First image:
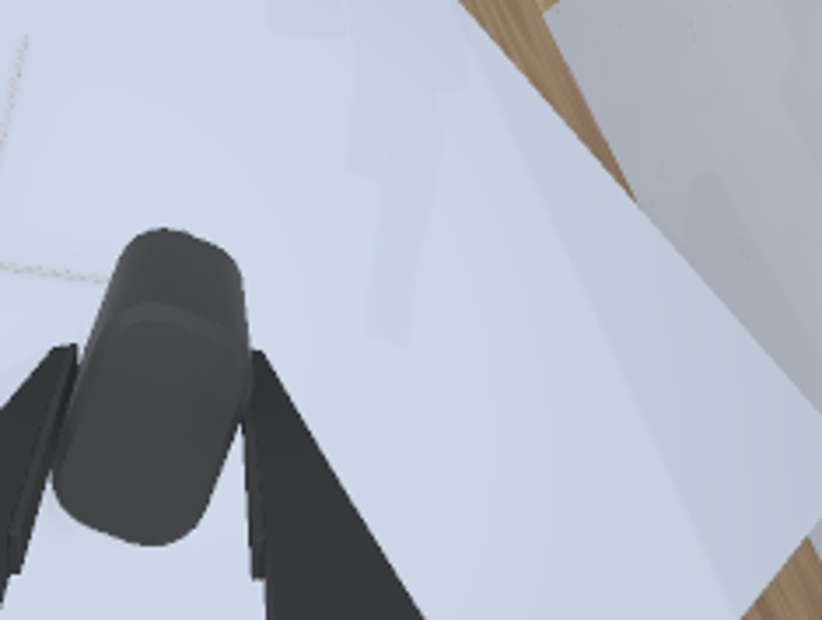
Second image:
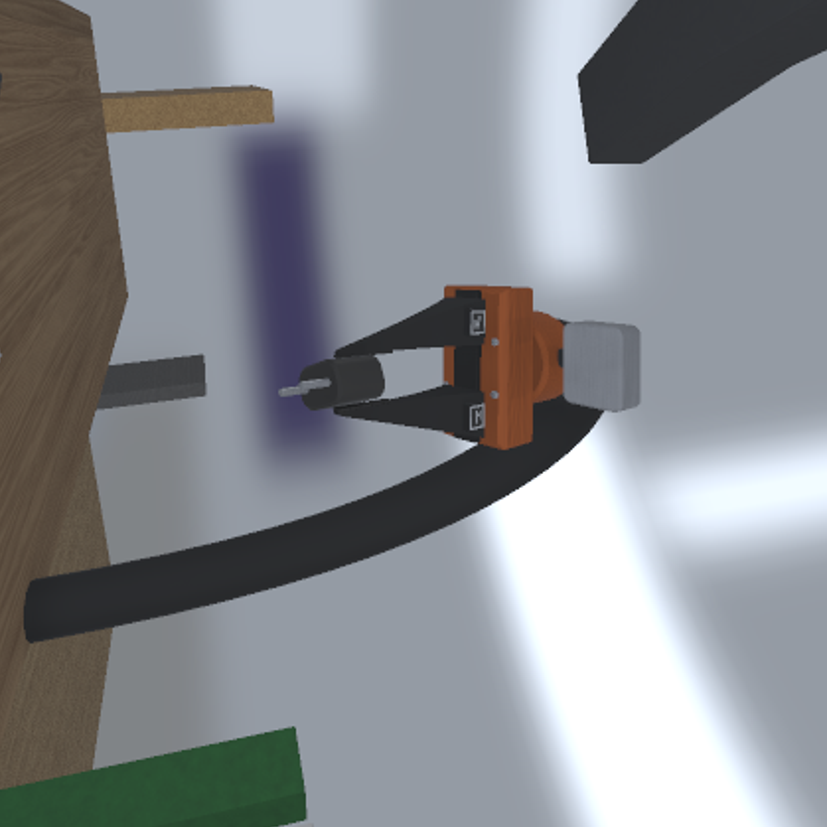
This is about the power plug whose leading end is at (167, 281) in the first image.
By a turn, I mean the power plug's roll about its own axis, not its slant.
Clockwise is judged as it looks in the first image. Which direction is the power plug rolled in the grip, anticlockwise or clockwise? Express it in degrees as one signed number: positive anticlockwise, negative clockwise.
-20
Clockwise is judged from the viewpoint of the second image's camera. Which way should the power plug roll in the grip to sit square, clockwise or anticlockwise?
clockwise
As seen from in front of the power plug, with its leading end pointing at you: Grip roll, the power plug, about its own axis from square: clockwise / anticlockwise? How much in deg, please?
anticlockwise, 20°
